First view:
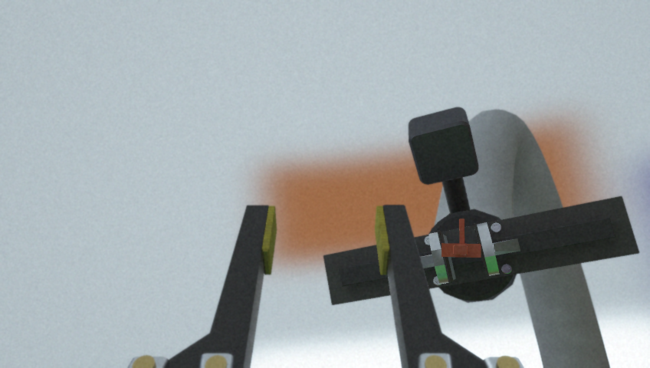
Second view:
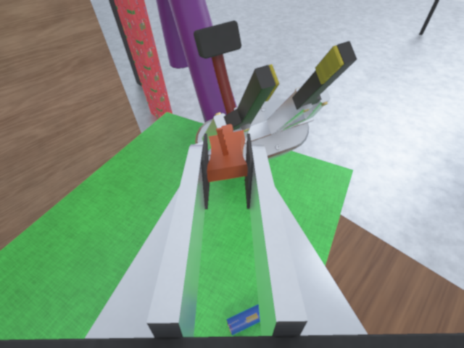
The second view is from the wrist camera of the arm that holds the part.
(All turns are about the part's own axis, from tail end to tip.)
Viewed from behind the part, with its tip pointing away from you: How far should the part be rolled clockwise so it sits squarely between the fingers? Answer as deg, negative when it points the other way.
12

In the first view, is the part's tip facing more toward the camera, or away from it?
Toward
